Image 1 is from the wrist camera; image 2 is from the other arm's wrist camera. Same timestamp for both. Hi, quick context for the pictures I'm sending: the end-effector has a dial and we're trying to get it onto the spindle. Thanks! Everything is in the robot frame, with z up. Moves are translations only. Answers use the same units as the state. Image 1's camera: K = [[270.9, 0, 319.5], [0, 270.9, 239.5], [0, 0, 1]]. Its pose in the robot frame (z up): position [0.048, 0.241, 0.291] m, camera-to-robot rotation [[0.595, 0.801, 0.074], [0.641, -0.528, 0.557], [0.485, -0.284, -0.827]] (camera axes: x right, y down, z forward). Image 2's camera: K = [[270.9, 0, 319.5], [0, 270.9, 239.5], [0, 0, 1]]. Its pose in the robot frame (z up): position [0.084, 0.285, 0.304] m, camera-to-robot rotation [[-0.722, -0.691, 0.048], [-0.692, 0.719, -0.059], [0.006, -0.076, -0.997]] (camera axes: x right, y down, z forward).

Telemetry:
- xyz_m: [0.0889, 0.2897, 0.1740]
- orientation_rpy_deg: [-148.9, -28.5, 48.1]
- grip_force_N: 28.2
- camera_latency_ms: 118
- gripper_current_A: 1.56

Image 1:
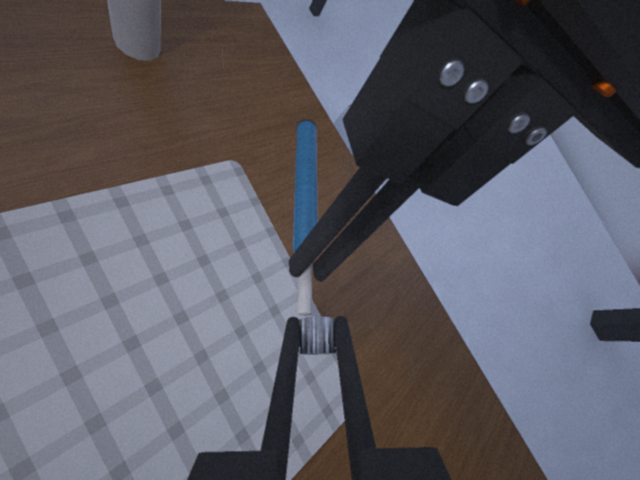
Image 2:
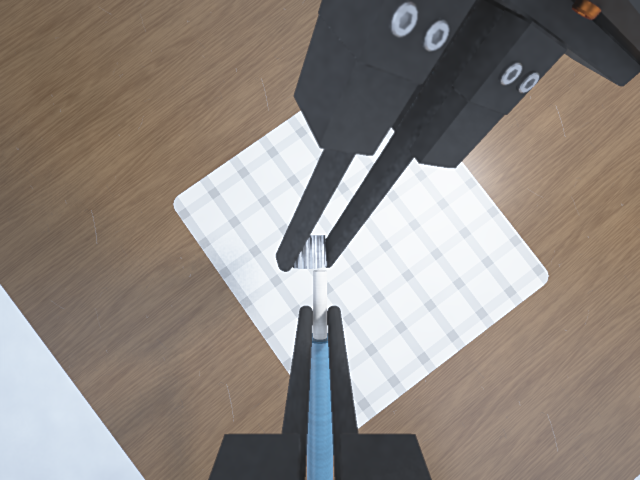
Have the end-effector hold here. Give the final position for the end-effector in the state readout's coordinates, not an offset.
[0.0889, 0.2897, 0.1740]
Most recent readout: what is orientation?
[-148.9, -28.5, 48.1]
